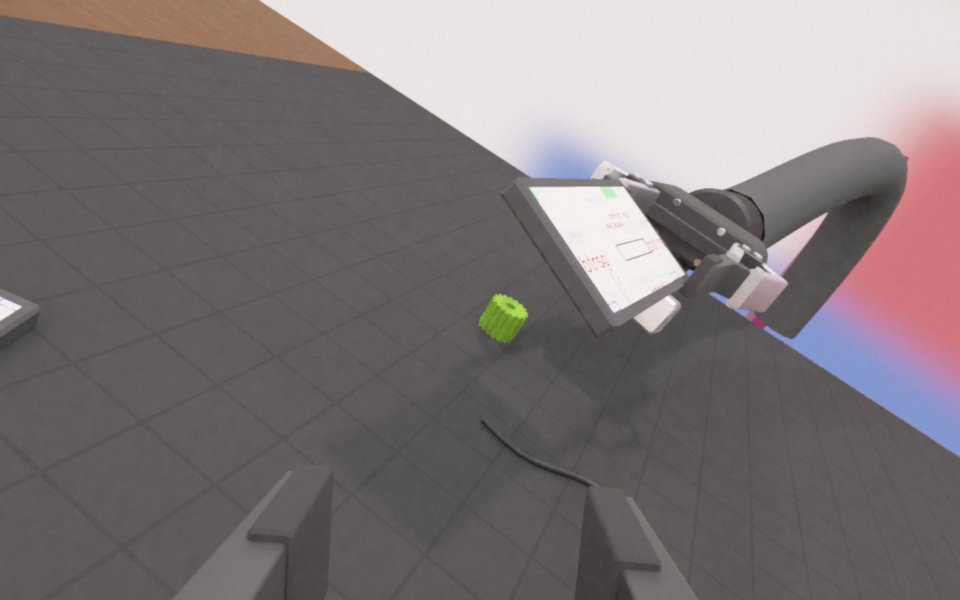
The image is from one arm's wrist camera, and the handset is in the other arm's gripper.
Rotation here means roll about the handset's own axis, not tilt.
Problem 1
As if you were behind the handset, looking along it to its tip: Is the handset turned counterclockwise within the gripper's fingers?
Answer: Yes

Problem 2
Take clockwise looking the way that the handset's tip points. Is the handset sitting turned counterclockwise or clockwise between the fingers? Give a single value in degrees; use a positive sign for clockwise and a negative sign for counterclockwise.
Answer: -20
